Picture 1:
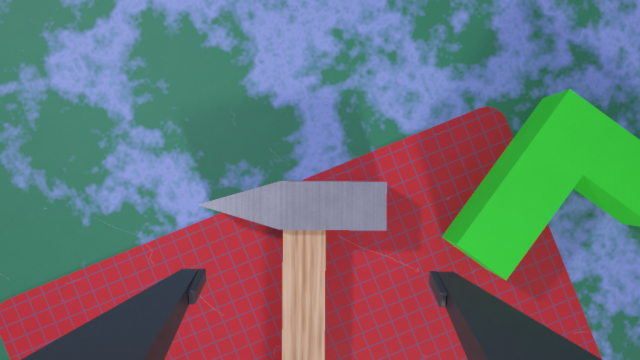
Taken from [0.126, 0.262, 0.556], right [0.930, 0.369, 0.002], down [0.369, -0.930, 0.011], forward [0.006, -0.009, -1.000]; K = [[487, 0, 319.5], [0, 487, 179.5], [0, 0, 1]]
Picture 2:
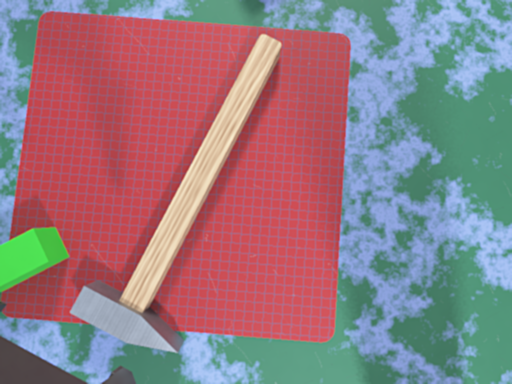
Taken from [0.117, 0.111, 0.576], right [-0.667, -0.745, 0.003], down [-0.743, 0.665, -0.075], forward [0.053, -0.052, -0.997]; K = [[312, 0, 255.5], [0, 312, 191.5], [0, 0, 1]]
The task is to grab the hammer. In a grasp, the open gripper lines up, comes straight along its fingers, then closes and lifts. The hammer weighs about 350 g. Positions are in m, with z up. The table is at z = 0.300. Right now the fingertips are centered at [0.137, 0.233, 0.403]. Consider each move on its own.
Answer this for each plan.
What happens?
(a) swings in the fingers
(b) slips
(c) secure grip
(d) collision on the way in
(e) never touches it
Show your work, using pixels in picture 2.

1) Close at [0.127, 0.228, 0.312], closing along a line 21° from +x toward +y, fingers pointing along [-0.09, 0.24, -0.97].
Open fingertips: [104, 281] and [178, 320]
Their height above the table: 0.012 m
Way in: clear.
The fingers overlap it by 0.006 m from their tips.
Width at the pads: 0.020 m
Once gripped, the pads press on it head-on.
Weight: about 350 g
Center of mass: [136, 292]
The pads can hold that.
Answer: c

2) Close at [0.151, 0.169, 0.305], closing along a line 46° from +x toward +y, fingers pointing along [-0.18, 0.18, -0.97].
Open fingertips: [138, 229] and [219, 232]
Their height above the table: 0.005 m
Way in: clear.
The fingers overlap it by 0.013 m from their tips.
Width at the pads: 0.026 m
Once gripped, the pads press on it about 25° from head-on.
Weight: about 350 g
Center of mass: [136, 292]
That's more twist than the pads can resist.
Answer: a

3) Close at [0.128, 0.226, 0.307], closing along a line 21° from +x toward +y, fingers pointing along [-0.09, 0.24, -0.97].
Open fingertips: [108, 277] and [181, 316]
Their height above the table: 0.007 m
Way in: clear.
The fingers overlap it by 0.011 m from their tips.
Width at the pads: 0.020 m
Once gripped, the pads press on it head-on.
Weight: about 350 g
Center of mass: [136, 292]
The pads can hold that.
Answer: c

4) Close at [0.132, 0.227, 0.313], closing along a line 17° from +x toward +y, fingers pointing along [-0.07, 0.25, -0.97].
Open fingertips: [102, 273] and [174, 318]
Their height above the table: 0.013 m
Way in: clear.
The fingers overlap it by 0.005 m from their tips.
Width at the pads: 0.020 m
Once gripped, the pads press on it about 5° from head-on.
Weight: about 350 g
Center of mass: [136, 292]
The pads can hold that.
Answer: c

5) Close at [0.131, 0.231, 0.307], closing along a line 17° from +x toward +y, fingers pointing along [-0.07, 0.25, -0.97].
Open fingertips: [103, 275] and [172, 319]
Their height above the table: 0.007 m
Way in: clear.
The fingers overlap it by 0.012 m from their tips.
Width at the pads: 0.020 m
Once gripped, the pads press on it about 5° from head-on.
Weight: about 350 g
Center of mass: [136, 292]
The pads can hold that.
Answer: c
